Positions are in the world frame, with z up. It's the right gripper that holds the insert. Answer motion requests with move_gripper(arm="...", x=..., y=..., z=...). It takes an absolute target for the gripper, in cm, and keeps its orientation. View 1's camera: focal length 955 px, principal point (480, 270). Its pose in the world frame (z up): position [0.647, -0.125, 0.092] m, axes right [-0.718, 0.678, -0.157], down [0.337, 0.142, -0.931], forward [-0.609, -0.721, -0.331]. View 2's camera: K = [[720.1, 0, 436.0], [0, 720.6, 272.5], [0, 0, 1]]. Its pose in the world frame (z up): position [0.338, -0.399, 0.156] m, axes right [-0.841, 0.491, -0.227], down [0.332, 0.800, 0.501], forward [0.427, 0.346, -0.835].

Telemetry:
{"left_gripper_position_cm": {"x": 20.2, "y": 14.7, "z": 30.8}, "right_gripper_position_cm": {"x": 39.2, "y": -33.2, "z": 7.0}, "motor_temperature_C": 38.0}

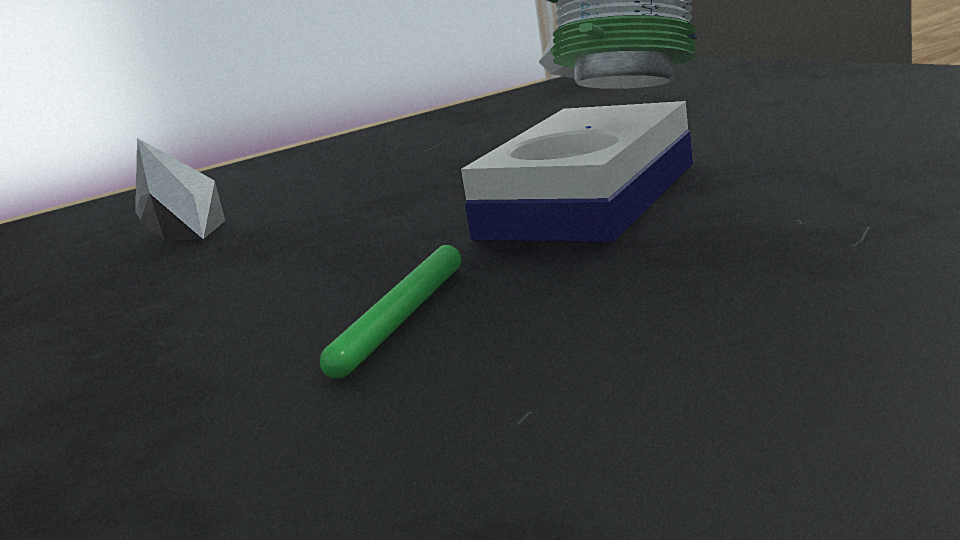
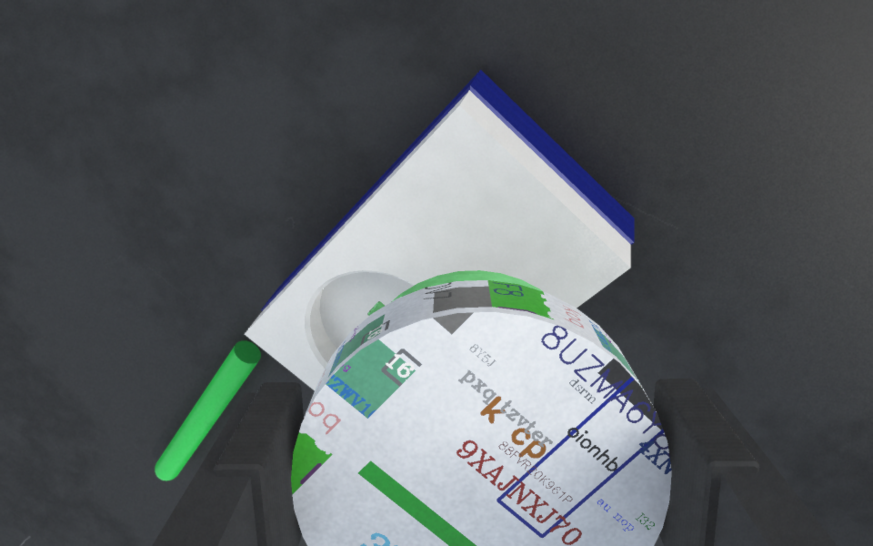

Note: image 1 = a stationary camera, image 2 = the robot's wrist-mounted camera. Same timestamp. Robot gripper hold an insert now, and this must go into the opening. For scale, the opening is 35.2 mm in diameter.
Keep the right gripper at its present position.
move_gripper(arm="right", x=39.2, y=-33.2, z=7.0)
